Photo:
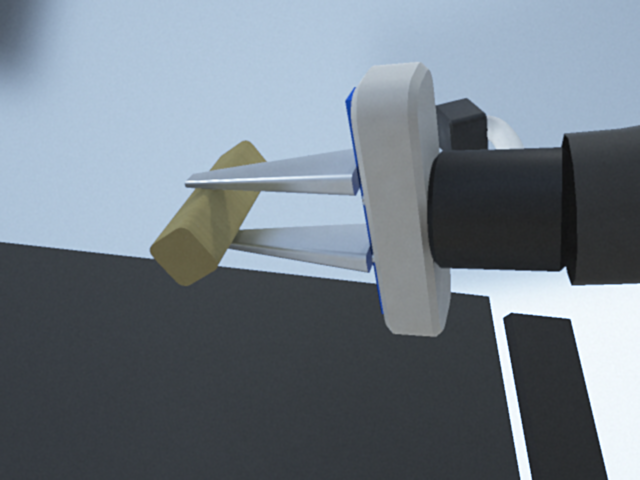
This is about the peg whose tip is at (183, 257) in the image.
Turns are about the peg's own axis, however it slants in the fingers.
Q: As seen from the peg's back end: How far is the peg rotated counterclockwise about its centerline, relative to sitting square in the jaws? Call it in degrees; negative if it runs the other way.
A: -27
